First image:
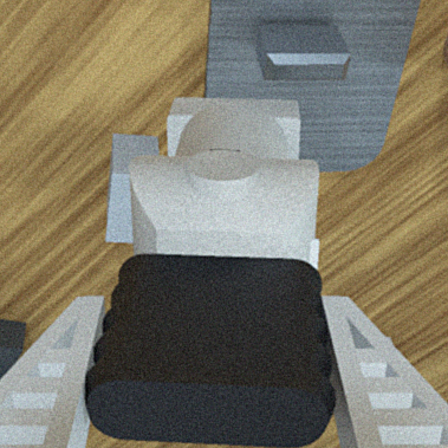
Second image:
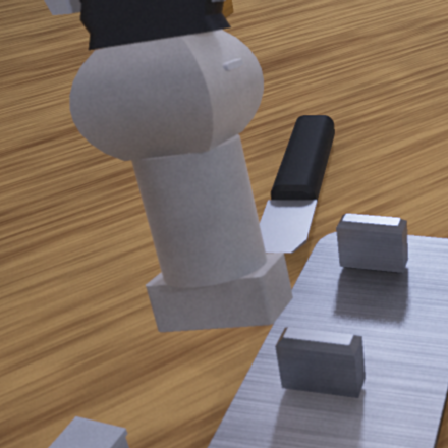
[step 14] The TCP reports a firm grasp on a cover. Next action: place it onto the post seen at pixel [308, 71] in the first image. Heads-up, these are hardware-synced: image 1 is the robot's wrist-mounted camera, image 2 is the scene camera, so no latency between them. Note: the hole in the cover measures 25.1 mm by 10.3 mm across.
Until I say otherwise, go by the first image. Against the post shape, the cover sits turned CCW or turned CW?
CCW
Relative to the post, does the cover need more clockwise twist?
Yes.
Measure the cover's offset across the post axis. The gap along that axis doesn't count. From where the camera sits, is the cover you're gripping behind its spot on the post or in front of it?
Behind
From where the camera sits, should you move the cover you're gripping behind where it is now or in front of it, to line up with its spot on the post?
In front
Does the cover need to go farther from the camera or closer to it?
Closer to the camera, by 2 mm.
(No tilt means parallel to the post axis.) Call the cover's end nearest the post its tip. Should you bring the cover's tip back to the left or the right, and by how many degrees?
The left, 5°
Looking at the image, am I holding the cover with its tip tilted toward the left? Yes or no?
No
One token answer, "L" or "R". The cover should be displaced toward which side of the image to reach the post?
R
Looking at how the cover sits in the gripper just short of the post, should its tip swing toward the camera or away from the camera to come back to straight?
Its tip should swing 16° toward the camera.
